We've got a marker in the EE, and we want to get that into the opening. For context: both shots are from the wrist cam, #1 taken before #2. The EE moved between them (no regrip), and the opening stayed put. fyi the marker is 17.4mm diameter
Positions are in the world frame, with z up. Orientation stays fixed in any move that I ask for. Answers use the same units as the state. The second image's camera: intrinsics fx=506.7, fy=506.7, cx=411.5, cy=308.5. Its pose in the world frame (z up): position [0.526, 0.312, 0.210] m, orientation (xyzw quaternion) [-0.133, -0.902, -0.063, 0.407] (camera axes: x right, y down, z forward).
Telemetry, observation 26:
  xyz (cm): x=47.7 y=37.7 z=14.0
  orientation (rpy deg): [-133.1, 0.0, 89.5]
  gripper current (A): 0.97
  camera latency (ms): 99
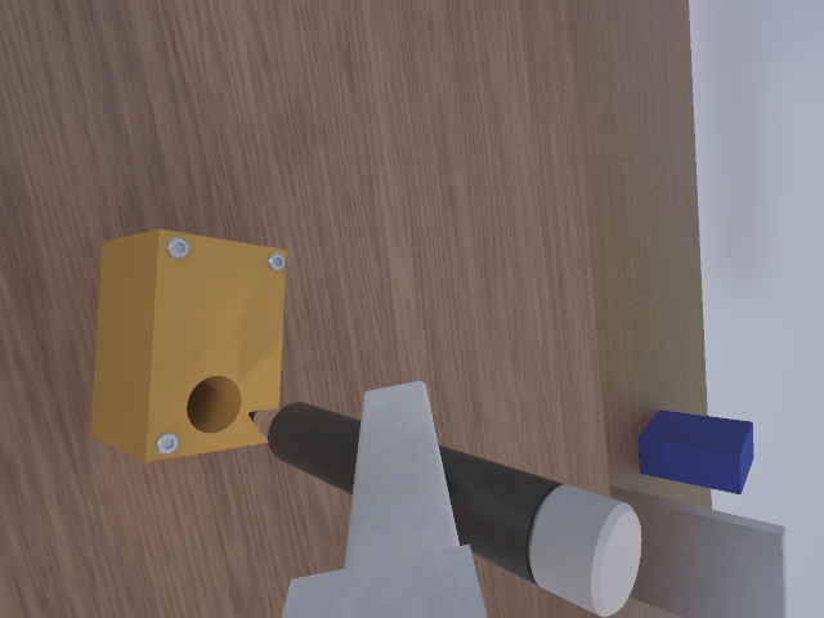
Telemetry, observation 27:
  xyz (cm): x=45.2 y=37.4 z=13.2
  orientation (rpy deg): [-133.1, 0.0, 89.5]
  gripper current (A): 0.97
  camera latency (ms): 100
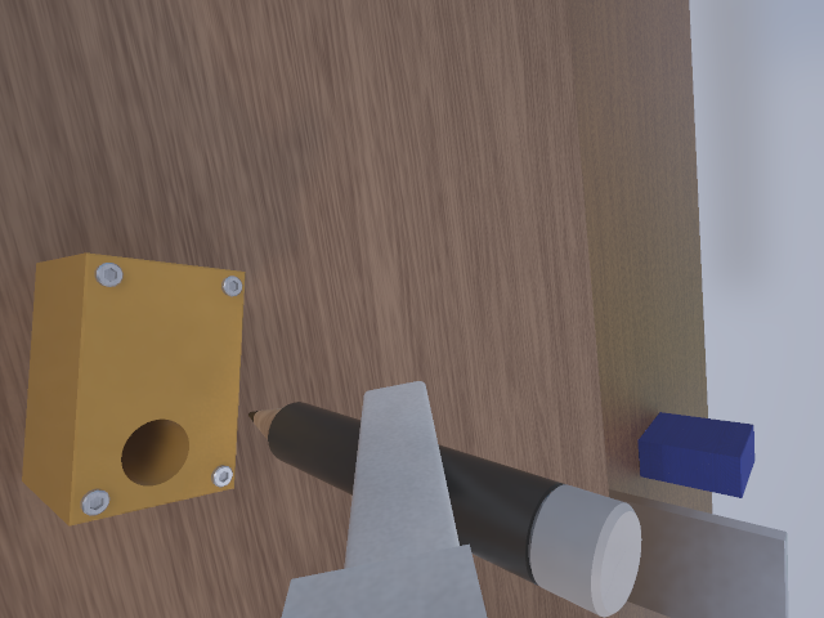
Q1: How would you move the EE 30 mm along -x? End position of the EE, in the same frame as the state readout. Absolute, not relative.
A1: x=42.2 y=37.4 z=13.2

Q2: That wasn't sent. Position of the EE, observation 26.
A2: x=47.7 y=37.7 z=14.0
